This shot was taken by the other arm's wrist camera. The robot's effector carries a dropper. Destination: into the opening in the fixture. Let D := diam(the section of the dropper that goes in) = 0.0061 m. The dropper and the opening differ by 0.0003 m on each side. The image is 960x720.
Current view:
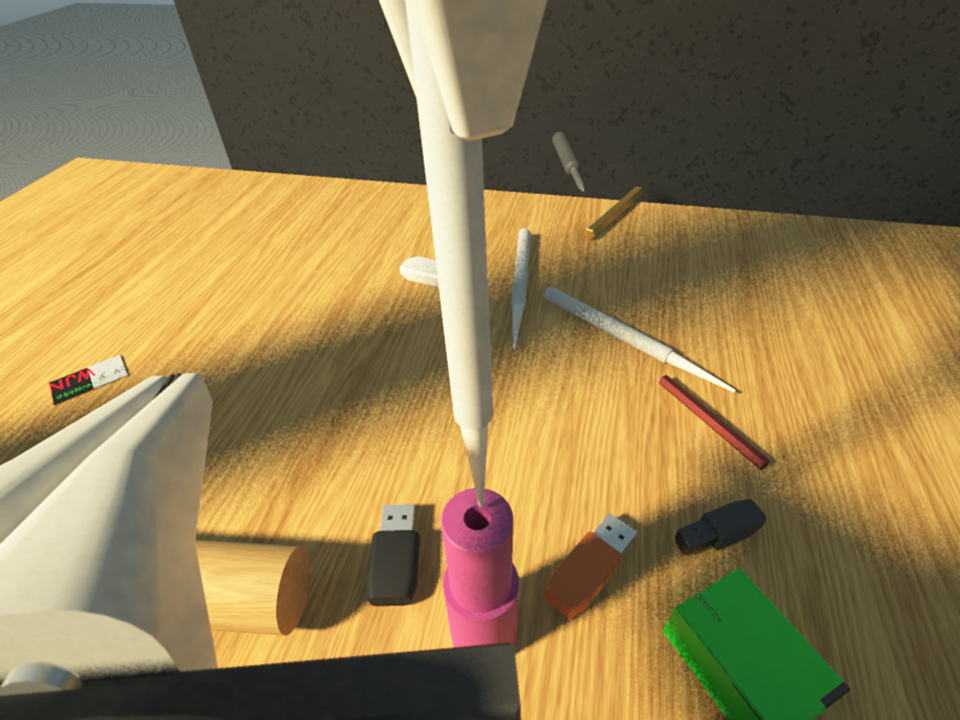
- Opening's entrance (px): (477, 517)
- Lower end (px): (481, 505)
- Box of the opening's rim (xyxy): [463, 505, 491, 530]
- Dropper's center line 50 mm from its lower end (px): (469, 356)
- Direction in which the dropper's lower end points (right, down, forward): [0.04, 0.72, 0.69]
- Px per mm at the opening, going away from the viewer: 3.7
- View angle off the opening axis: 31°
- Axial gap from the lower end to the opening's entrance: 2 mm
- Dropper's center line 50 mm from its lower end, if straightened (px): (473, 355)
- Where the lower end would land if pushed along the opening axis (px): (481, 509)

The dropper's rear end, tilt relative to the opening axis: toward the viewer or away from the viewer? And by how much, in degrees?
0°

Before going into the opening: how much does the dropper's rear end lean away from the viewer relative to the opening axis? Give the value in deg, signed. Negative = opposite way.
0

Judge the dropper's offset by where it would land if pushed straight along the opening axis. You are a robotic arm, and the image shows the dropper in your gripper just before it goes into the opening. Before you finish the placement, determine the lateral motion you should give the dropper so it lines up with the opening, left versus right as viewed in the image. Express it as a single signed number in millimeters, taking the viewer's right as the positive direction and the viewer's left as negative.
-1 mm

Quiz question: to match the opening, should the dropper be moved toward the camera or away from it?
Toward it

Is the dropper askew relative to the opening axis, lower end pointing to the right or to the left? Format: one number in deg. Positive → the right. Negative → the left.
1

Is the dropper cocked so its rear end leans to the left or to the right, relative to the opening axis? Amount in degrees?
Left, 1°
